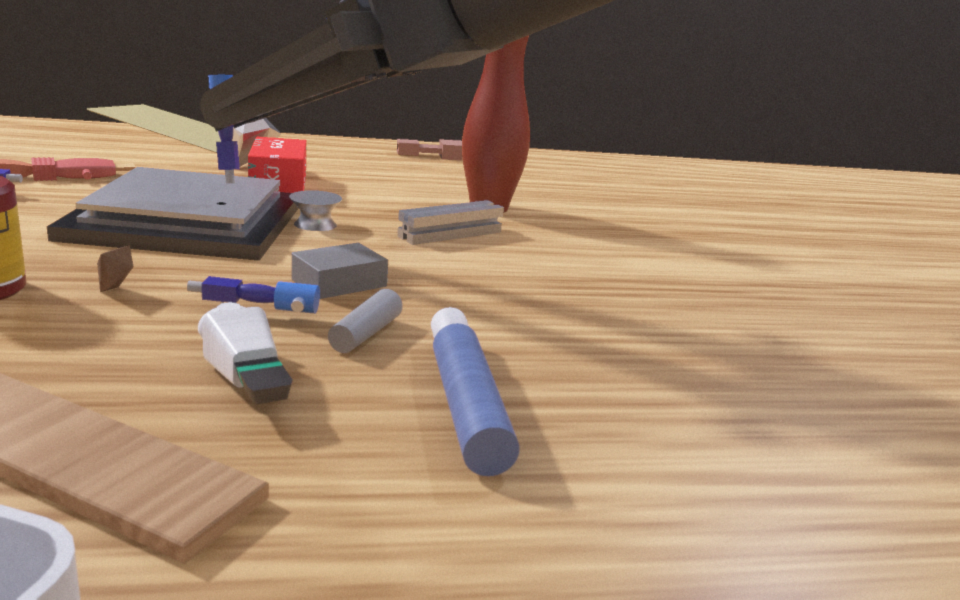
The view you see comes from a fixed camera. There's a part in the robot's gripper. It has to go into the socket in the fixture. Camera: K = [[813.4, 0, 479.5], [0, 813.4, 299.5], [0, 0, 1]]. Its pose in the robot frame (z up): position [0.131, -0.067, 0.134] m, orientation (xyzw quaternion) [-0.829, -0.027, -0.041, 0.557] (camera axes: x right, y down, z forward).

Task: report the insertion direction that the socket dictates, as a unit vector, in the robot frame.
[0.00, 0.00, -1.00]
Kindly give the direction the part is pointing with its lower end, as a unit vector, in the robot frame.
[0.13, -0.20, -0.97]
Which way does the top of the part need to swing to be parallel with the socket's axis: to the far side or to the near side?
Near side
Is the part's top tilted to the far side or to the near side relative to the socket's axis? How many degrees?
Far side, 13°
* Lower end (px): [230, 183]
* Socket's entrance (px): [221, 203]
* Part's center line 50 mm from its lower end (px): [221, 80]
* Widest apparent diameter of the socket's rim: 10 px
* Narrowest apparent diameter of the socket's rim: 3 px
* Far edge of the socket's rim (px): [221, 202]
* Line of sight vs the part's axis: 88°
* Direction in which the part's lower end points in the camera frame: [0.03, 0.98, 0.19]
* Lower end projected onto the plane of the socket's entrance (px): [230, 204]
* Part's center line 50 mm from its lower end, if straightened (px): [228, 81]
